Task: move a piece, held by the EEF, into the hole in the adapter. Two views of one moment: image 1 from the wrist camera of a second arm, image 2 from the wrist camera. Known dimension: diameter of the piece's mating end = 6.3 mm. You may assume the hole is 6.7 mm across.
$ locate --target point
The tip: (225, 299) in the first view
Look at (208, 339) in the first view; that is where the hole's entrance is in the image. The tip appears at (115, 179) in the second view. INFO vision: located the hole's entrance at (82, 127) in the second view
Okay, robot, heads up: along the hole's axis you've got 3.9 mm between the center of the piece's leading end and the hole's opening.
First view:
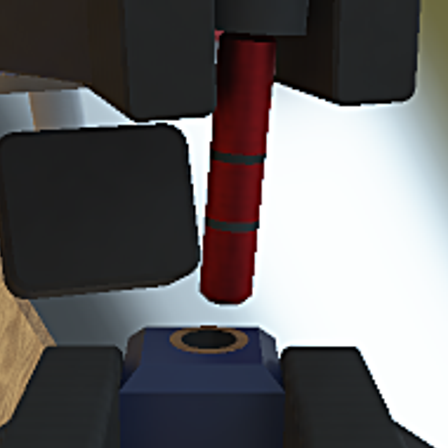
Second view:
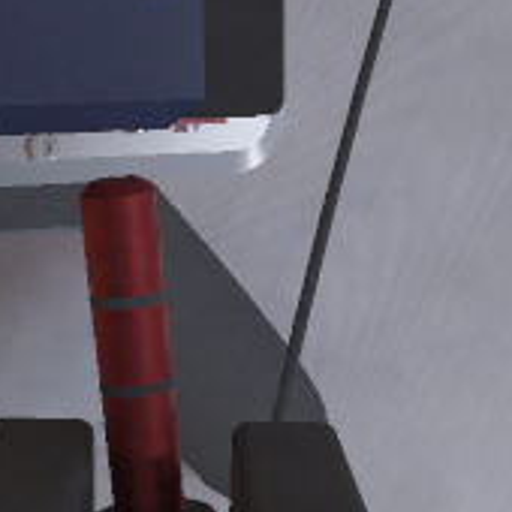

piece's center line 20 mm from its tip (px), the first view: (240, 126)
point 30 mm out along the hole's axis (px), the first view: (209, 71)
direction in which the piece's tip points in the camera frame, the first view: [-0.07, 0.89, 0.44]
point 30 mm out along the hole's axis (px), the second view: (95, 473)
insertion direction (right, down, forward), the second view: [-0.02, -0.92, -0.39]
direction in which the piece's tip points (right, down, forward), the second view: [-0.09, -0.92, -0.39]
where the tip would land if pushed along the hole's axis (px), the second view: (113, 129)
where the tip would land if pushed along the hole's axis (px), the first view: (224, 330)

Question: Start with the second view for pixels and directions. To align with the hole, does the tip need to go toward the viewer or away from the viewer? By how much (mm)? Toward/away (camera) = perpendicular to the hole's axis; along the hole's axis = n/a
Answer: 3 mm away

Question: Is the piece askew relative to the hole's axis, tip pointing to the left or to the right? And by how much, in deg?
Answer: 4° left

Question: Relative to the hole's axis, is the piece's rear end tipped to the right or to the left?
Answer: right
